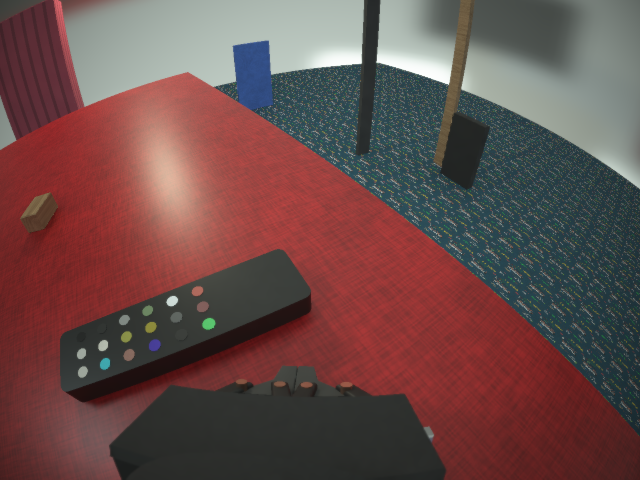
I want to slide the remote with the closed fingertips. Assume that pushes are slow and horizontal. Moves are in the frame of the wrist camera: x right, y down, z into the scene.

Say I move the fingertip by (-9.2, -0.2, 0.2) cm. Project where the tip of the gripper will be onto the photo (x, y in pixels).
(129, 356)

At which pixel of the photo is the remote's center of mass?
(175, 327)

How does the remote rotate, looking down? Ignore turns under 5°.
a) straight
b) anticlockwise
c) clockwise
c
